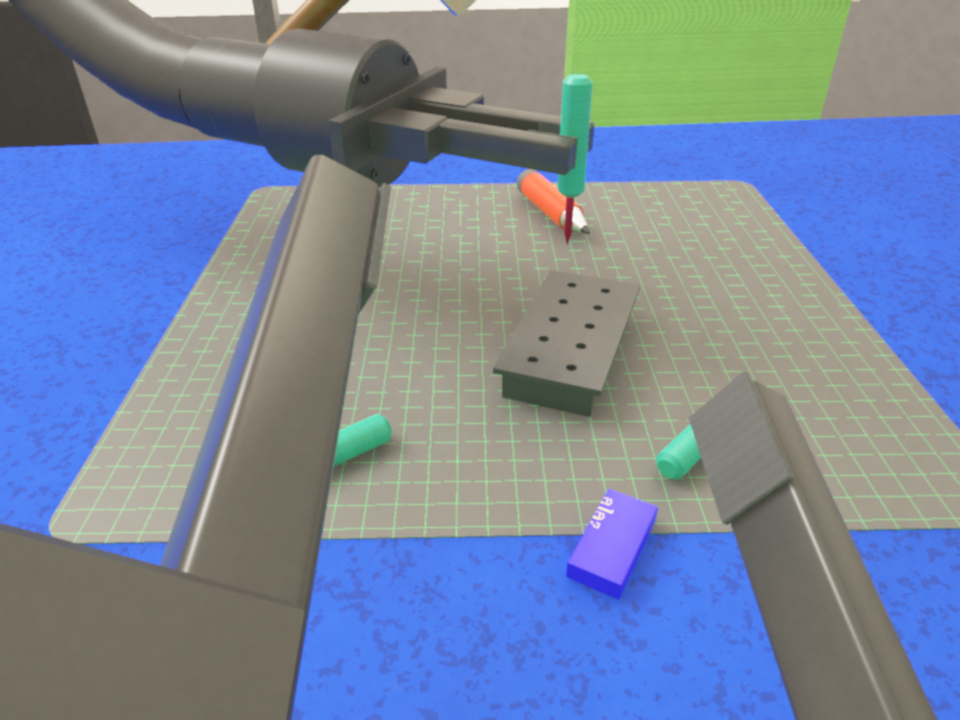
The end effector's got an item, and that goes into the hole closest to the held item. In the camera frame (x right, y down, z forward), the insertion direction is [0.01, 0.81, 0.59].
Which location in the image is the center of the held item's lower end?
(567, 244)
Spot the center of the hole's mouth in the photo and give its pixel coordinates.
(563, 301)
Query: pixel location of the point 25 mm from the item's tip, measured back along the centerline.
(570, 191)
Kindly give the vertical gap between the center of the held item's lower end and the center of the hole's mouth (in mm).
30.1 mm
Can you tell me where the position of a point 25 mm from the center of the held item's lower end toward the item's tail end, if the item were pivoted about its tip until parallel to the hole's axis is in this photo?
(571, 191)
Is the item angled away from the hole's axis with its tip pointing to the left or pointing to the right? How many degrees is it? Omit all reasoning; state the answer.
0 degrees
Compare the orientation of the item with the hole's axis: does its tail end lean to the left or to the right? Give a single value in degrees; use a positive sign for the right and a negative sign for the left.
0
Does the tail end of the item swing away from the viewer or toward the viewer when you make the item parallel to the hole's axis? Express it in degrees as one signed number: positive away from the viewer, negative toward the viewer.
-2
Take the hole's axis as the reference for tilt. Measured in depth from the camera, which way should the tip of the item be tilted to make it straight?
Away from the camera
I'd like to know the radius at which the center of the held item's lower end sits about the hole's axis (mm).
0.0 mm
